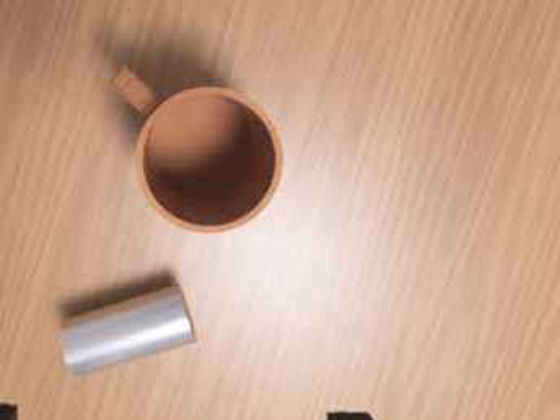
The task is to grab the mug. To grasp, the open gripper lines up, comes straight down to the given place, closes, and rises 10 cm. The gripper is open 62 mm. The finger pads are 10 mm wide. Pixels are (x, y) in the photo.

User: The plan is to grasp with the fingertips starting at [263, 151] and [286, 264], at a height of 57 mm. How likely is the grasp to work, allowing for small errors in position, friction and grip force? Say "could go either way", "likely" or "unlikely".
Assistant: unlikely
